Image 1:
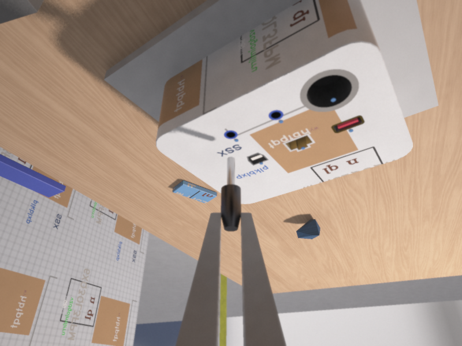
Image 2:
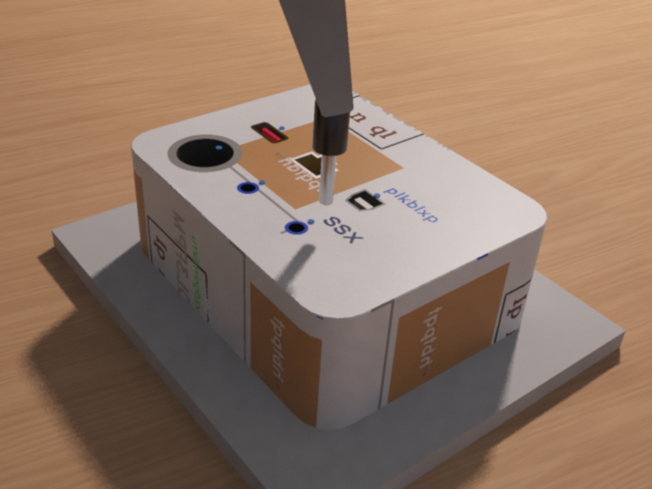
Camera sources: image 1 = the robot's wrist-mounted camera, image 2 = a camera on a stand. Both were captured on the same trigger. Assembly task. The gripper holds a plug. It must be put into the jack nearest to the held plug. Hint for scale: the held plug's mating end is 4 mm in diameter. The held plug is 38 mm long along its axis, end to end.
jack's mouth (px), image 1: [230, 134]
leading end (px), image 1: [231, 158]
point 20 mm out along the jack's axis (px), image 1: [230, 168]
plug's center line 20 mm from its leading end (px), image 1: [231, 192]
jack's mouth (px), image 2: [296, 227]
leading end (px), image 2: [325, 203]
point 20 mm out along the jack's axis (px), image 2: [298, 167]
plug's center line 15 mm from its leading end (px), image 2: [329, 156]
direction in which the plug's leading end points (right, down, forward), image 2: [-0.06, 0.81, 0.59]
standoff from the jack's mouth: 8.5 mm
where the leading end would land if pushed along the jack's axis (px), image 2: [324, 227]
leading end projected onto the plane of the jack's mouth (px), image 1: [231, 144]
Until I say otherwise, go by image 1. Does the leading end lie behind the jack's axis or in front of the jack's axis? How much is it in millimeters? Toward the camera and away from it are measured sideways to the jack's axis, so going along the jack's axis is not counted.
8.0 mm behind
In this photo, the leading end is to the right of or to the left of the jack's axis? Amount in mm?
0.1 mm right
